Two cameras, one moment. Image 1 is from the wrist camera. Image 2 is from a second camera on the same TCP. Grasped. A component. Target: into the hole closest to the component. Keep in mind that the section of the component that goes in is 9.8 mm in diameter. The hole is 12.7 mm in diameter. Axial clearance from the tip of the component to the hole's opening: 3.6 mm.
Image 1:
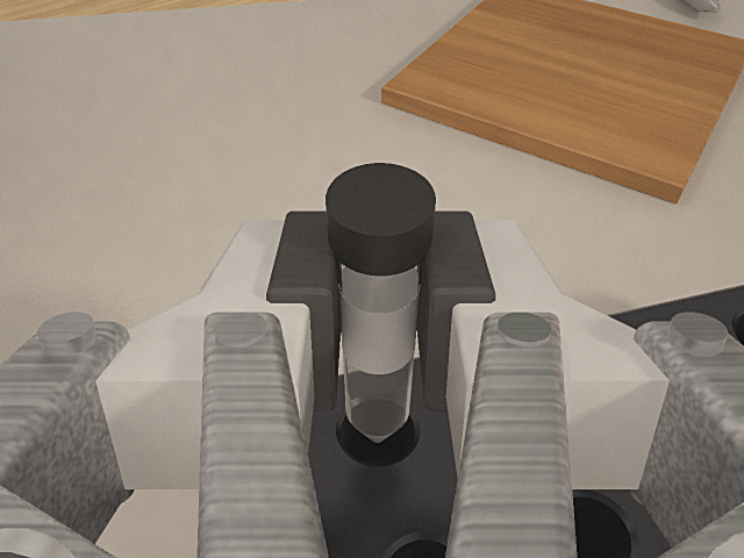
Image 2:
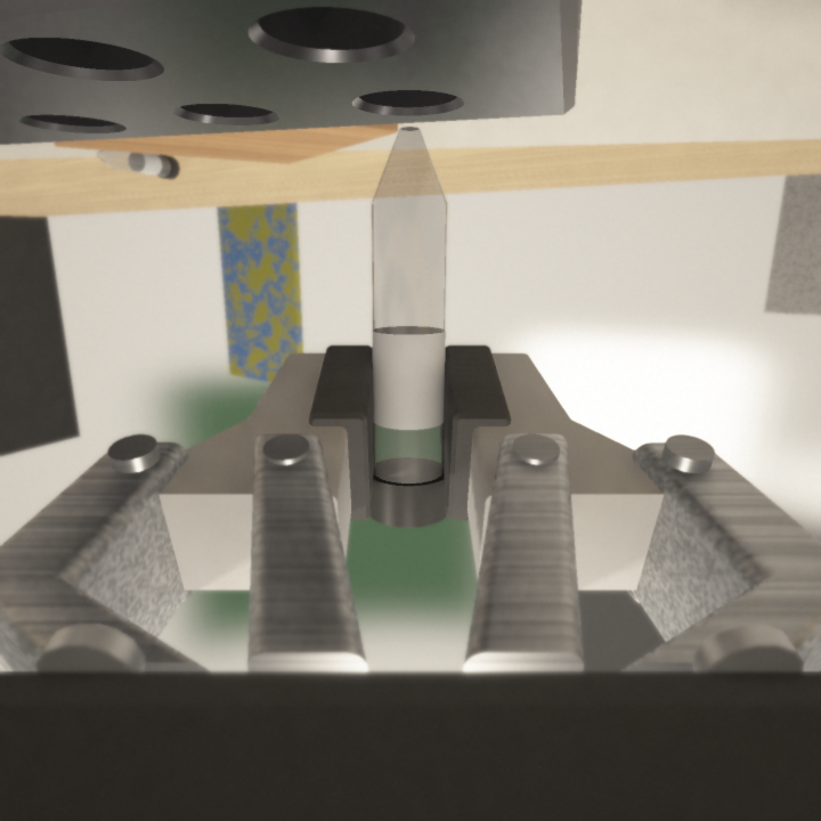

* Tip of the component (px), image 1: (377, 435)
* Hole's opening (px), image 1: (378, 427)
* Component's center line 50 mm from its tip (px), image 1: (380, 204)
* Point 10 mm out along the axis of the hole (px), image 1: (378, 394)
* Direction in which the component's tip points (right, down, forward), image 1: [0.00, 0.67, 0.74]
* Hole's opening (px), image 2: (408, 104)
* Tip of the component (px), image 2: (409, 128)
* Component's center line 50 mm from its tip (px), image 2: (408, 503)
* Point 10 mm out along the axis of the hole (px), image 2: (407, 186)
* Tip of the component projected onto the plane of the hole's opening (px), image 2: (409, 97)
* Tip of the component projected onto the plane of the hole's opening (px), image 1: (377, 446)
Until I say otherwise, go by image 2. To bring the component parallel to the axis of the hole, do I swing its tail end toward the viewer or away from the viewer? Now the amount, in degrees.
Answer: Away, 1 deg
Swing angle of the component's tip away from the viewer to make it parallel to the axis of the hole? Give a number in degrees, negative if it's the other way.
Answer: -1
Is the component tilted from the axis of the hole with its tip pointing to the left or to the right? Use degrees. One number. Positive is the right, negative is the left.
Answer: 0
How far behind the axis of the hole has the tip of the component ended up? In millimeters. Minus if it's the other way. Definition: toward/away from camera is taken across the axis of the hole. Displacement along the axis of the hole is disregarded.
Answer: -3.6
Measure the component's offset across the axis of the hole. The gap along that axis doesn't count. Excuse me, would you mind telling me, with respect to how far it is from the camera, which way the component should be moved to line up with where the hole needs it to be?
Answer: Farther from the camera
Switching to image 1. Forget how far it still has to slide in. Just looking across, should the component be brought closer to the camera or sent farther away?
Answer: farther away
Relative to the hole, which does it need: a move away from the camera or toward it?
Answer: away
